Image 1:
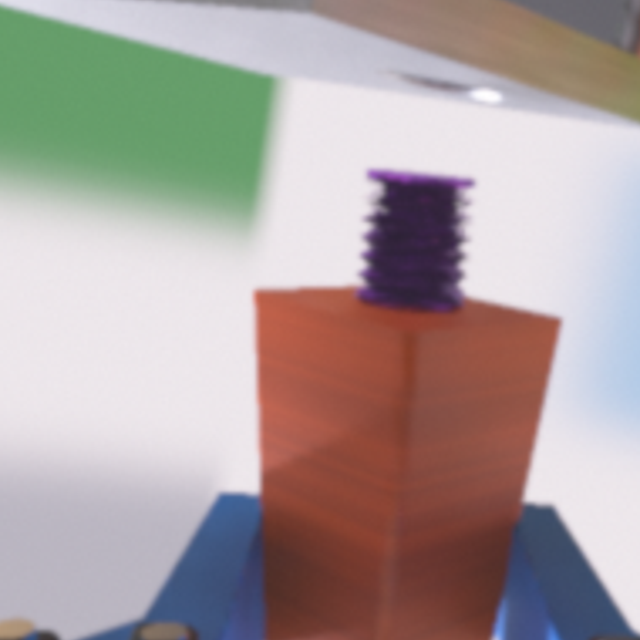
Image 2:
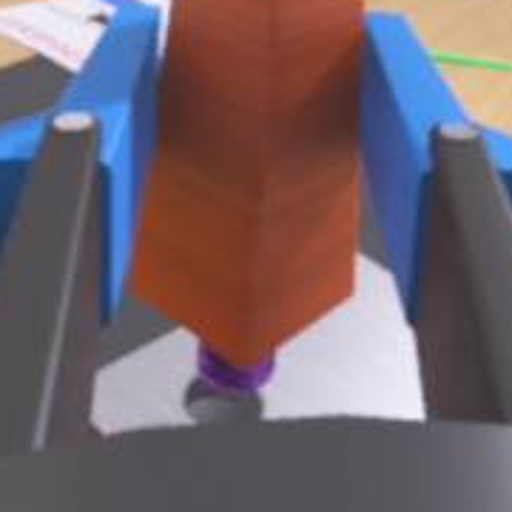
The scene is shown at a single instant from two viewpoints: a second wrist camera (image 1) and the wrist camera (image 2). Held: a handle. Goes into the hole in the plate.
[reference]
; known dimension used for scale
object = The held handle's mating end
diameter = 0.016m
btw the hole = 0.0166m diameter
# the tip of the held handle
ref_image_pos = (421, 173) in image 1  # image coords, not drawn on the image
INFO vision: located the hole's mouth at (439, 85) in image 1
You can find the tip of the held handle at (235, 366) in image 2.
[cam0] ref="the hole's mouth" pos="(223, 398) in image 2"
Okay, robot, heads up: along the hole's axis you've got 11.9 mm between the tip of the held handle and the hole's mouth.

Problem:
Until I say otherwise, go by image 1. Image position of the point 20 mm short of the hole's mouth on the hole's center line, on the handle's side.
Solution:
(411, 230)
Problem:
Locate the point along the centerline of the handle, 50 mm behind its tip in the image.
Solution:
(390, 517)
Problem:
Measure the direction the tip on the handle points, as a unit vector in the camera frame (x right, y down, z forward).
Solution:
[0.10, -0.96, -0.27]
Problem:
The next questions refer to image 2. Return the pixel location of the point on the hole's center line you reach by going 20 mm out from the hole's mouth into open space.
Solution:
(241, 317)
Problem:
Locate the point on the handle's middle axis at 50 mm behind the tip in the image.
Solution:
(256, 135)
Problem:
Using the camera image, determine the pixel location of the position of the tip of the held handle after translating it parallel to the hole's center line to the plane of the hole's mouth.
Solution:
(224, 415)
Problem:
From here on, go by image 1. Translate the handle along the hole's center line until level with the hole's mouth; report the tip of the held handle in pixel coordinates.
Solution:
(438, 82)
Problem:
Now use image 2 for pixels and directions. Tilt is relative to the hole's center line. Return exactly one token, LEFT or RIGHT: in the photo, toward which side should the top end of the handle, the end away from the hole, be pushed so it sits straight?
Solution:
RIGHT
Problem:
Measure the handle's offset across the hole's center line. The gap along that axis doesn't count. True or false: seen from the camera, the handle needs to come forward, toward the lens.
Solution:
False
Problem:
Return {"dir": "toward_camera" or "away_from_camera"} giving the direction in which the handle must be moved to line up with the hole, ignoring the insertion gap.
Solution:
{"dir": "away_from_camera"}
